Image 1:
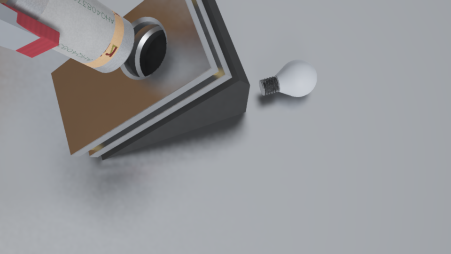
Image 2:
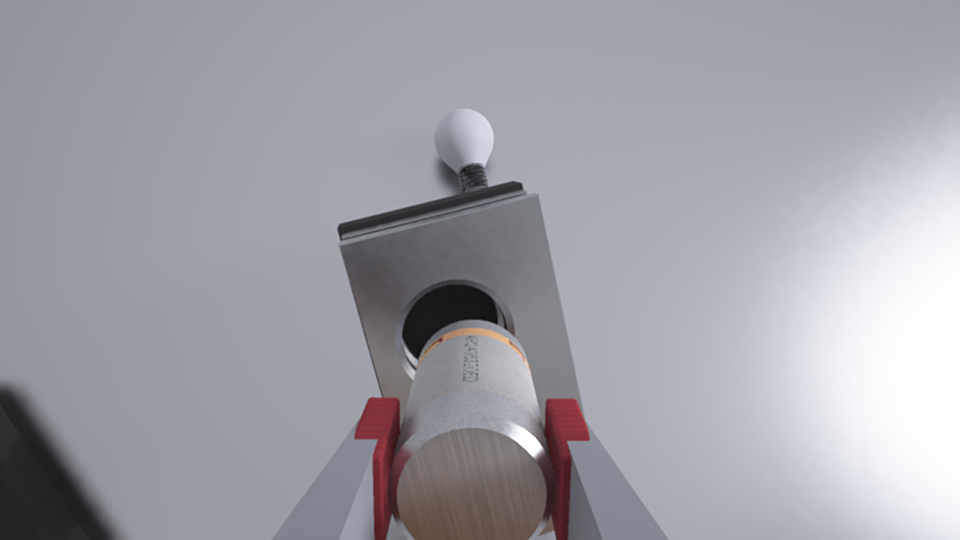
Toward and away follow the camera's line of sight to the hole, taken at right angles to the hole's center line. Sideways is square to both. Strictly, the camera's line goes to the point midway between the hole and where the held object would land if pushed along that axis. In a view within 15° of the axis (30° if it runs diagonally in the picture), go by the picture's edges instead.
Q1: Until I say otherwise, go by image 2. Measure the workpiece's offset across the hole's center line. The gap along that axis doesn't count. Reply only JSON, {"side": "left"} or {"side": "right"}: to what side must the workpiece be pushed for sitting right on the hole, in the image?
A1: {"side": "left"}
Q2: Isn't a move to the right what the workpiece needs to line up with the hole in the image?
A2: No
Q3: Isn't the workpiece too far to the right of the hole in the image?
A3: Yes
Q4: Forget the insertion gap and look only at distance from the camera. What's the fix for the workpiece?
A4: Move it toward the camera.
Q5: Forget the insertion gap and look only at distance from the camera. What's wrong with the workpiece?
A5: Too far from the camera.
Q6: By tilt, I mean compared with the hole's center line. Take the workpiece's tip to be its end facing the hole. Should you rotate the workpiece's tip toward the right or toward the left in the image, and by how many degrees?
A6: Toward the left, 8.7°
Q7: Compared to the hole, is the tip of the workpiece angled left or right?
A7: Right.
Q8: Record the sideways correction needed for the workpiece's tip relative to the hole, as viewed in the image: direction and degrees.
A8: Left, 8.7°
